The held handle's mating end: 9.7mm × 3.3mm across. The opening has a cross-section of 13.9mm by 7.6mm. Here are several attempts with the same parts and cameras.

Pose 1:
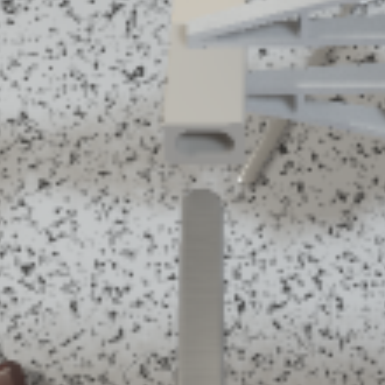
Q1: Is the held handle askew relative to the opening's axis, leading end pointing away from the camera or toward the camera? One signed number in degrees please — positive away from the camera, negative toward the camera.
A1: 0

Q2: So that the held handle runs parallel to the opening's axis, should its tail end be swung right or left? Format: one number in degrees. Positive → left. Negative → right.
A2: +2

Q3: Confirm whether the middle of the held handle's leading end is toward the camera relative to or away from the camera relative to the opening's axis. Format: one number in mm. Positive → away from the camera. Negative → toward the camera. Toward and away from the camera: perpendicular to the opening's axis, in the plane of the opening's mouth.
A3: +5

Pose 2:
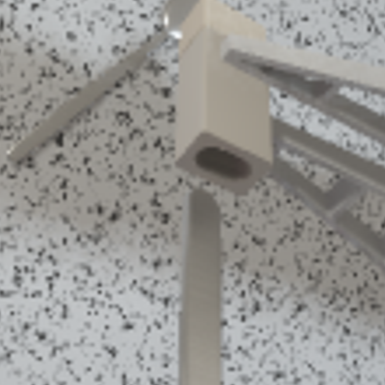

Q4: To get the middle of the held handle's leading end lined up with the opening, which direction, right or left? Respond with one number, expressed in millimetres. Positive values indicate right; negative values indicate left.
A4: +5

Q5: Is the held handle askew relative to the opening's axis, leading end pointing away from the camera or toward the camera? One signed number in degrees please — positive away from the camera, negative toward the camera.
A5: 0

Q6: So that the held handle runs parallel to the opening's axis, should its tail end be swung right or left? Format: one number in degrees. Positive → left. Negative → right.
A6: 0

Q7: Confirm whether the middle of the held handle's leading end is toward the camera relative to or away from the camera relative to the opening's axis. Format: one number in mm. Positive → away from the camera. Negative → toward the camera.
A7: +8

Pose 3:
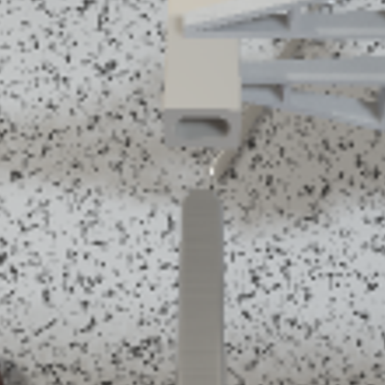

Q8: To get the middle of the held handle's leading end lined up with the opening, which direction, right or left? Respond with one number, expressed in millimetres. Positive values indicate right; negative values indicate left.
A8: 0

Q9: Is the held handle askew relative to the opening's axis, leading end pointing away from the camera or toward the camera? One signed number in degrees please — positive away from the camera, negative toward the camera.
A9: 0

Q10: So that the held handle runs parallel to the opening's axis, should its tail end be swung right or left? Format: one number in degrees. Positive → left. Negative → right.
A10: 0

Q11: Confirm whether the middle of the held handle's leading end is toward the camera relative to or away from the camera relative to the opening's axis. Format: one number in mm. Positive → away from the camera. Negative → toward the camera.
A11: -1

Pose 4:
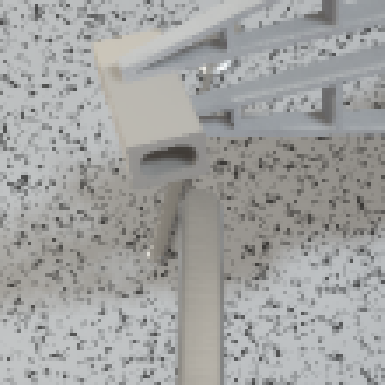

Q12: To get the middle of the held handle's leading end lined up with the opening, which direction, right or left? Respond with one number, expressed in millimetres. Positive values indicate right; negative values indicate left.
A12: -5

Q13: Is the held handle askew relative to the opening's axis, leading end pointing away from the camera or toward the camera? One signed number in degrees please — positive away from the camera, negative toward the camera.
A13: -4

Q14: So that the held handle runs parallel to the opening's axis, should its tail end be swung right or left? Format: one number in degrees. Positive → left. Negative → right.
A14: -16

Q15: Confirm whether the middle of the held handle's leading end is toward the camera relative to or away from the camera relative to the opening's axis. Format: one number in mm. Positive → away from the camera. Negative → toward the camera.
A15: +3

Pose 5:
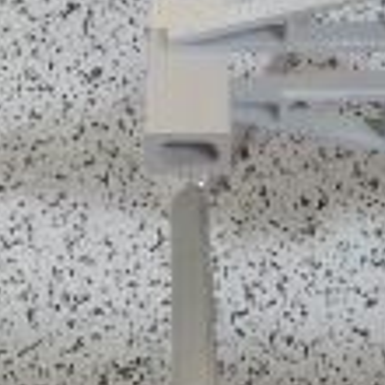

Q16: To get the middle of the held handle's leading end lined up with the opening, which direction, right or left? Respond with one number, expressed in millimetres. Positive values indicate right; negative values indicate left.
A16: 0

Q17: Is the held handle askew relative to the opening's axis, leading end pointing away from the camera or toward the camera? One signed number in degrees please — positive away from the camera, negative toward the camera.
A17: 0

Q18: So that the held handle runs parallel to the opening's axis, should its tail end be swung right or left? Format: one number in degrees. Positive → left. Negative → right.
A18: +2

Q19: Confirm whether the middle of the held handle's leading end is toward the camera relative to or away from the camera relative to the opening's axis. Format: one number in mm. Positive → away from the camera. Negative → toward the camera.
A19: +10

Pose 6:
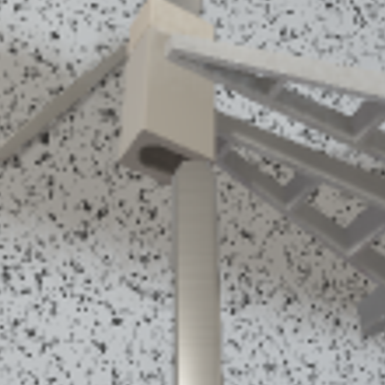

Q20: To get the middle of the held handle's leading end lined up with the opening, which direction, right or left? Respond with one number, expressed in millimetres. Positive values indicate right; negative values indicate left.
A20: -6

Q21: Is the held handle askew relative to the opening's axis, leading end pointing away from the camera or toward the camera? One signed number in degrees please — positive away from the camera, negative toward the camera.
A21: -8

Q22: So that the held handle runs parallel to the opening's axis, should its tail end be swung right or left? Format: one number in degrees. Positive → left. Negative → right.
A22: +2

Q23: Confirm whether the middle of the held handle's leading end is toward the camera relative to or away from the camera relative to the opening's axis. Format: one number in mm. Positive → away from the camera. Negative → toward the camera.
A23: -5

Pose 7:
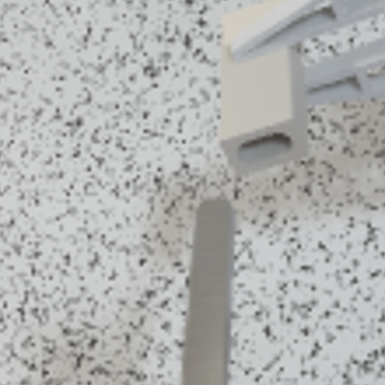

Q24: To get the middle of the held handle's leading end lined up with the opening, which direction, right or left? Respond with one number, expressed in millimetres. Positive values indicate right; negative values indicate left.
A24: +12

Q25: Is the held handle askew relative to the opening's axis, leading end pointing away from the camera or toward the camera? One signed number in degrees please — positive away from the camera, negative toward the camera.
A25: +1

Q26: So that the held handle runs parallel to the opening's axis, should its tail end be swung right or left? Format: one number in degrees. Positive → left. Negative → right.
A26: -2

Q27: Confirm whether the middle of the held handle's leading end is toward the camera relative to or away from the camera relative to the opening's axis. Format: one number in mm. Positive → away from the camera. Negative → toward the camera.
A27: +2

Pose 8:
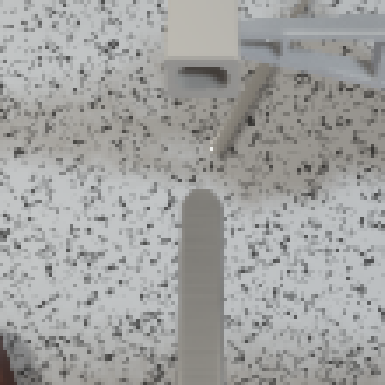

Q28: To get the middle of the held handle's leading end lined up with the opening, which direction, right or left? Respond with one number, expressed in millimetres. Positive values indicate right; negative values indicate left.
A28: 0

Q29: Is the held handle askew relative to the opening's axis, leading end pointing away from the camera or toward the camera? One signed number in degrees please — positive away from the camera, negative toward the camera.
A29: 0

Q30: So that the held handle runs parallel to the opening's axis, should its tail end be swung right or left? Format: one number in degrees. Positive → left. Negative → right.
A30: 0

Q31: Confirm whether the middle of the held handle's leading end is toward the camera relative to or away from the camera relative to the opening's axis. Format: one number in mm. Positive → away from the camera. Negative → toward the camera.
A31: 0
